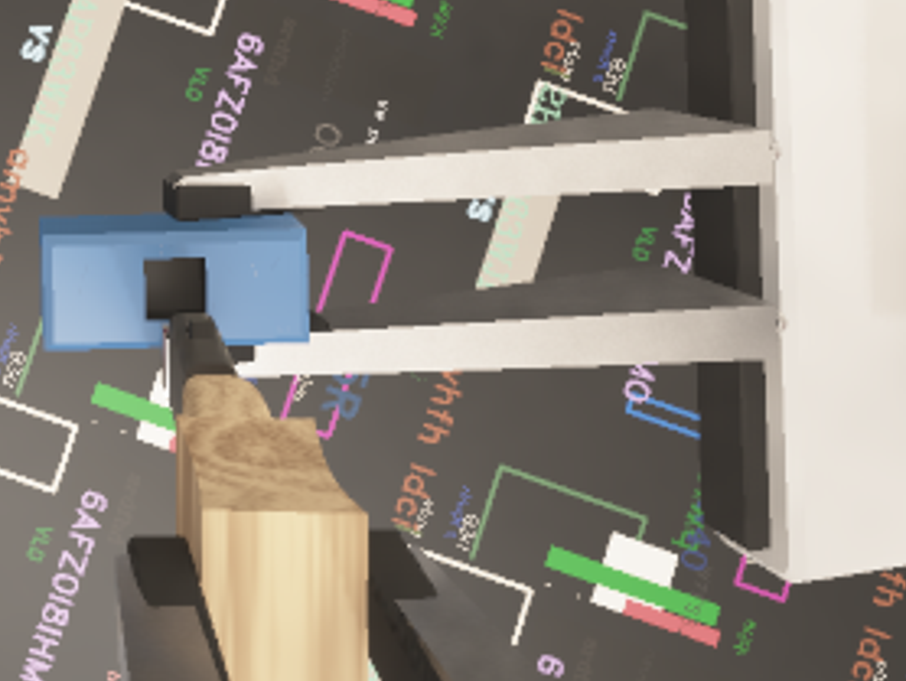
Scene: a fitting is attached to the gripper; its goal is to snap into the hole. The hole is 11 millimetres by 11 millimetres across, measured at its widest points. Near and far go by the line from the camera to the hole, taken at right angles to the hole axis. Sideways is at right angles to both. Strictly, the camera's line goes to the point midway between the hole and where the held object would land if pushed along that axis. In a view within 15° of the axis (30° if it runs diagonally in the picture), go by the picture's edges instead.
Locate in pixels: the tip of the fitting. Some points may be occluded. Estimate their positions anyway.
(188, 352)
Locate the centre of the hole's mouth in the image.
(175, 289)
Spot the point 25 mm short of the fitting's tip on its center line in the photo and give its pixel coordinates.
(206, 403)
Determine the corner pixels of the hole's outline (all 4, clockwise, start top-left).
(143, 258), (205, 257), (207, 319), (145, 321)
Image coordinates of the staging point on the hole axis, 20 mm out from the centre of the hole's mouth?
(193, 325)
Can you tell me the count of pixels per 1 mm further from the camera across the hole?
5.7
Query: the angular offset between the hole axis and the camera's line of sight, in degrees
18 degrees
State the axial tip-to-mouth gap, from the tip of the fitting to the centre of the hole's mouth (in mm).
3.2 mm
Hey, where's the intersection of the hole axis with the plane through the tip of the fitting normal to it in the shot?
(178, 294)
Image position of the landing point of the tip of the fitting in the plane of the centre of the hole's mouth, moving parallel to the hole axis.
(186, 345)
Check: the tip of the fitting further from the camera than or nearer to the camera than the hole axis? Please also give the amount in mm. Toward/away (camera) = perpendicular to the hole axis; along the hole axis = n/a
further, 9.8 mm
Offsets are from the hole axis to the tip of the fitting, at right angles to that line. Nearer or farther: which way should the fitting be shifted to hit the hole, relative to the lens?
Nearer
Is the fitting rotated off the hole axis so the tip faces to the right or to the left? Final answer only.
right
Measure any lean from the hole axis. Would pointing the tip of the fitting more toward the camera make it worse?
No
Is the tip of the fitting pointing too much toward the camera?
No
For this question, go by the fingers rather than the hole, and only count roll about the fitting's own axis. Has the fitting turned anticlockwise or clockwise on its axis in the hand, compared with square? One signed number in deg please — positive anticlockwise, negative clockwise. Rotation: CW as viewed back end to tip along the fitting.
-2
